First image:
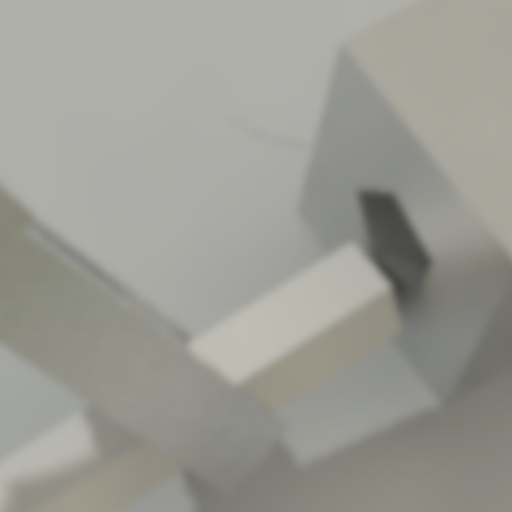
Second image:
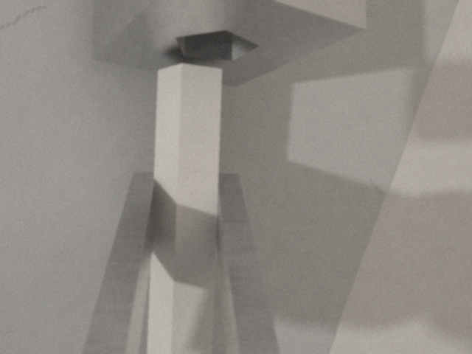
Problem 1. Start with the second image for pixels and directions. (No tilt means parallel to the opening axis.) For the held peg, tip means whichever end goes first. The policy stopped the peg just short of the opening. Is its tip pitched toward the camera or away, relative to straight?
Its tip is pitched toward the camera.
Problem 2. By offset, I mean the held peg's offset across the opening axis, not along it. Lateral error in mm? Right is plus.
-5.3 mm
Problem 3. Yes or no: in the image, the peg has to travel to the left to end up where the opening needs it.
No
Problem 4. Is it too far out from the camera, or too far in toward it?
Too far out from the camera, 11.6 mm.
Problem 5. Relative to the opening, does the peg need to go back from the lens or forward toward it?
Forward toward the lens, 11.6 mm.
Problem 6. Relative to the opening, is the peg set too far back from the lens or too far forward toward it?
Too far back from the lens, 11.6 mm.
